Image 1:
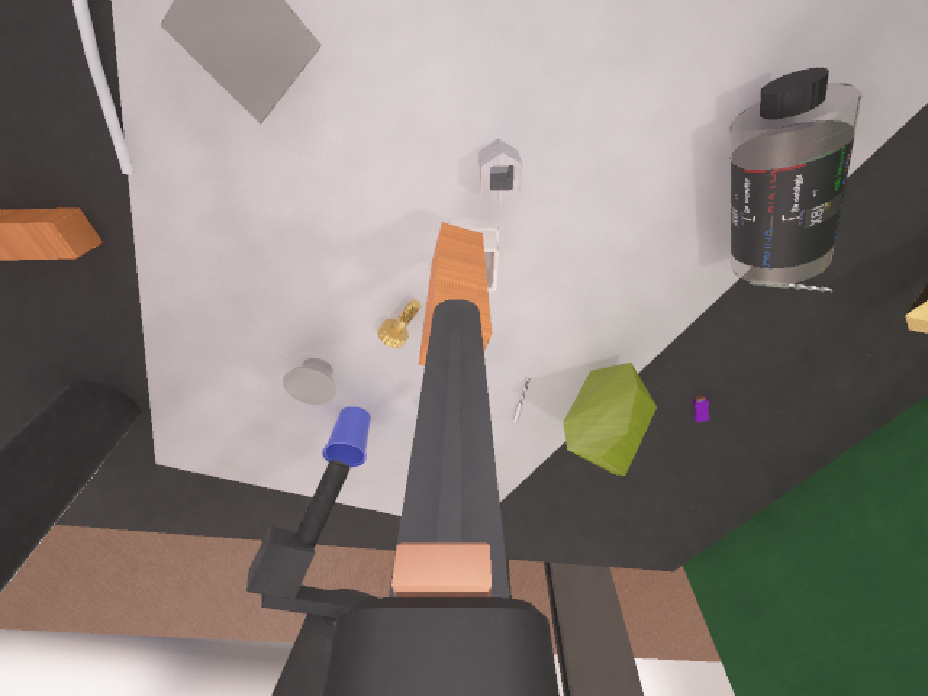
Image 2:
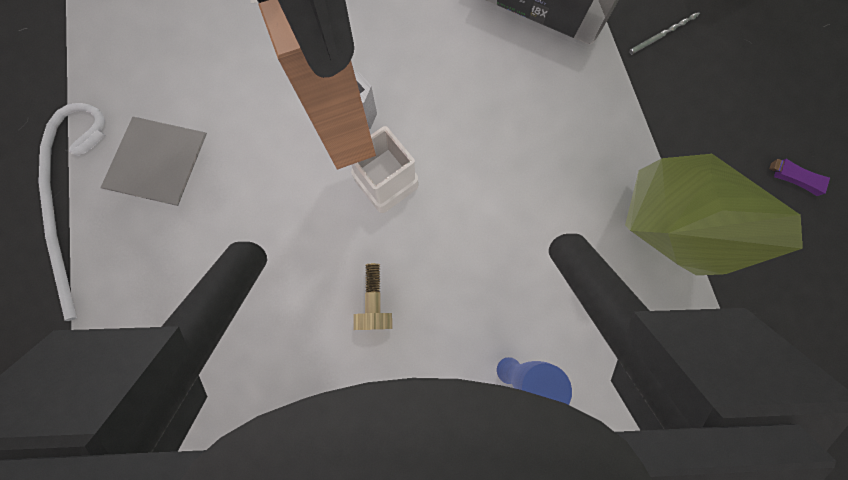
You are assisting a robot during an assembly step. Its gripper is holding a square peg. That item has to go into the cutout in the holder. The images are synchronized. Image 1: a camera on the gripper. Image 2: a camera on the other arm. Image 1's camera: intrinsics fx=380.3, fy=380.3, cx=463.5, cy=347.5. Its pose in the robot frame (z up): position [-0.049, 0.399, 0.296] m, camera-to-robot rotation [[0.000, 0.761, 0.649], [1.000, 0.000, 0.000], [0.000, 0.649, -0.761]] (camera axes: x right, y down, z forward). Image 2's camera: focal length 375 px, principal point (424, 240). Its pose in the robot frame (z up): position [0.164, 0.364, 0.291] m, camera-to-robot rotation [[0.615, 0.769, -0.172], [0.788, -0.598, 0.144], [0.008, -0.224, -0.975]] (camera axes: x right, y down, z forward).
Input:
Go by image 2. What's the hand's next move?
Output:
Turn the square peg 16° anticlockwise, as seen from its rear end. Shift the square peg 15.3 mm to the right and 12.7 mm nearer to the camera. Then slide it straight in.
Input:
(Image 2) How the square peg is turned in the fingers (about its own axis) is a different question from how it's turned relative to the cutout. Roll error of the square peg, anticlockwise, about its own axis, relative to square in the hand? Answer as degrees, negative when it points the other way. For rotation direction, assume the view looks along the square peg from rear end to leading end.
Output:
-16
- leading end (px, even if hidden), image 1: (456, 246)
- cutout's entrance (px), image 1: (473, 271)
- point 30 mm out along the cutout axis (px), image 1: (474, 297)
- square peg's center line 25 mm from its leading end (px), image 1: (456, 266)
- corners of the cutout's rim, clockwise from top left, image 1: (452, 252), (494, 252), (492, 288), (453, 288)
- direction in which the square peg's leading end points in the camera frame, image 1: [0.00, -0.65, 0.76]
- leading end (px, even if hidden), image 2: (350, 145)
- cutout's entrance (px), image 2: (380, 157)
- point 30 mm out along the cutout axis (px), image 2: (374, 132)
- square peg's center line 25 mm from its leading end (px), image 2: (341, 124)
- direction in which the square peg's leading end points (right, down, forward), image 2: [-0.01, 0.22, 0.97]
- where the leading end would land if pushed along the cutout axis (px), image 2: (350, 145)
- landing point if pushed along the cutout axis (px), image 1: (456, 246)
